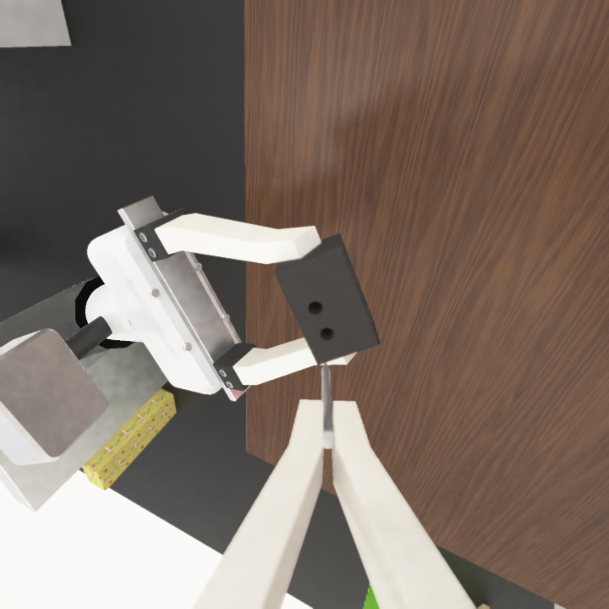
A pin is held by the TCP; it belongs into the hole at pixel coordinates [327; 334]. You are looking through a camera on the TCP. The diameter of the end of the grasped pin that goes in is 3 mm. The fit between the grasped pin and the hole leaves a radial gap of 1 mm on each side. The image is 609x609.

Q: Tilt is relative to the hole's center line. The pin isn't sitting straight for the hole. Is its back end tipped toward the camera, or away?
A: Away
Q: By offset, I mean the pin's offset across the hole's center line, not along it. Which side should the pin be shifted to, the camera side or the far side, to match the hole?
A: The camera side, 10 mm.
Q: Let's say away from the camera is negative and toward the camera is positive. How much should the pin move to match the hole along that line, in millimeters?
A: +10 mm
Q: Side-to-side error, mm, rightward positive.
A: -1 mm
